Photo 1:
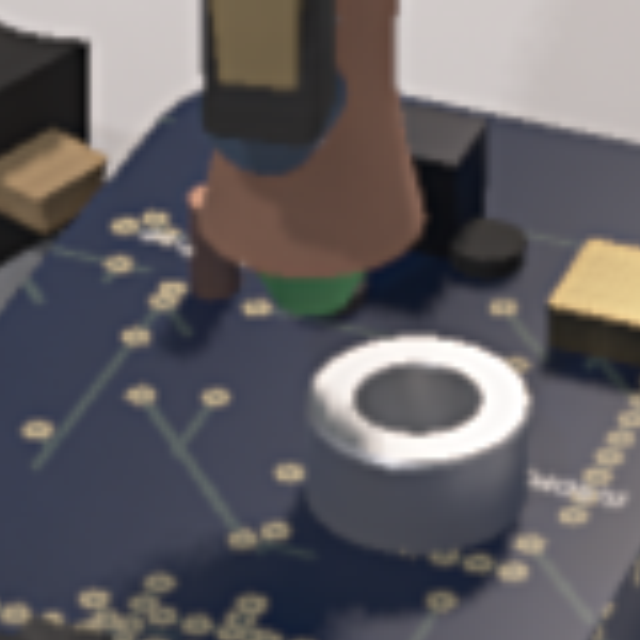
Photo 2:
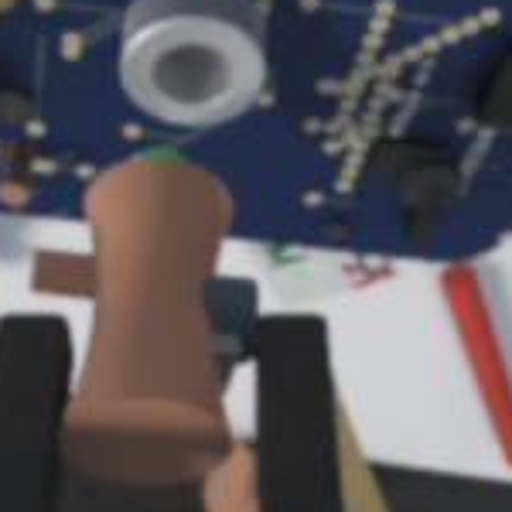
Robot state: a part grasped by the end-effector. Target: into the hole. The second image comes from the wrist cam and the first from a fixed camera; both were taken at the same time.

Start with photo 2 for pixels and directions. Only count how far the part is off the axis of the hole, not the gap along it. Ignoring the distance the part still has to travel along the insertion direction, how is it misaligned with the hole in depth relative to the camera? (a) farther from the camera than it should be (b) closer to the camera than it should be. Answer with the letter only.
a
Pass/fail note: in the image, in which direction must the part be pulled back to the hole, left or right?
Right
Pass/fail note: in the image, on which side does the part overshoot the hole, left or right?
Left
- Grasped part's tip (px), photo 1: (310, 295)
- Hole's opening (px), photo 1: (418, 398)
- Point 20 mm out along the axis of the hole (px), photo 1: (421, 134)
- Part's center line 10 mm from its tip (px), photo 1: (311, 164)
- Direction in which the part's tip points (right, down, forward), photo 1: [-0.02, 0.89, 0.46]
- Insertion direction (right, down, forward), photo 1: [-0.02, 0.89, 0.46]
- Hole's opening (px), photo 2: (193, 76)
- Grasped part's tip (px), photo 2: (161, 163)
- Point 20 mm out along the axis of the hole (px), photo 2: (189, 230)
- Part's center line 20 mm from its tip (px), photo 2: (152, 326)
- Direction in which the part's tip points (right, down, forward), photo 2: [0.00, -0.73, 0.69]
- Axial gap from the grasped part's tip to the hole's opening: 5 mm
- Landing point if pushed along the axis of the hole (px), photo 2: (163, 130)
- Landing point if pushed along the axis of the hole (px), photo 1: (310, 356)
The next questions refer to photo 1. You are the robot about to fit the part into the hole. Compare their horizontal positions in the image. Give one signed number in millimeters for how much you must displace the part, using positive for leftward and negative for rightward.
-7 mm
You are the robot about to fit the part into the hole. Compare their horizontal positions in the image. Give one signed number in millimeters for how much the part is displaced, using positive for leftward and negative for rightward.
+7 mm
